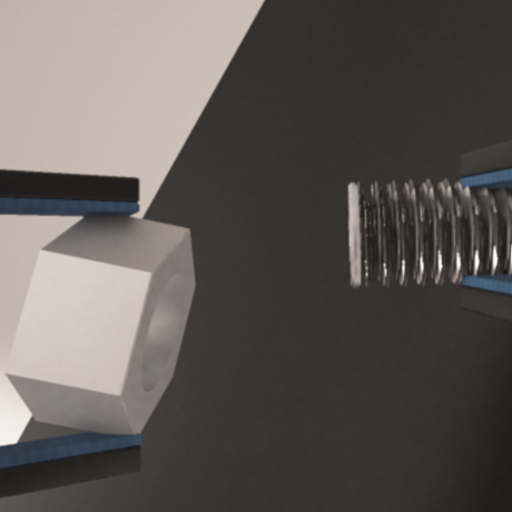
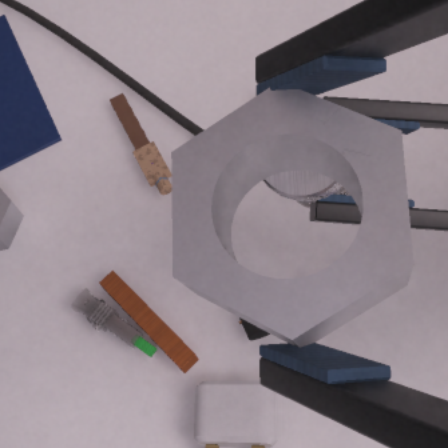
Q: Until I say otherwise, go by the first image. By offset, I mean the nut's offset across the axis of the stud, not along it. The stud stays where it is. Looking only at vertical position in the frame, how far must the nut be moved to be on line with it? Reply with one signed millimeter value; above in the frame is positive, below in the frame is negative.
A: +19 mm
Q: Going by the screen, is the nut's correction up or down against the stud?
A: The correction is up on the screen.
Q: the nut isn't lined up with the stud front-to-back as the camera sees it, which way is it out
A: forward, toward the camera
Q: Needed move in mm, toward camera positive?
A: -3 mm
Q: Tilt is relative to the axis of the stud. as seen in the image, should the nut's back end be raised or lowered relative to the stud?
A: it should be lowered.
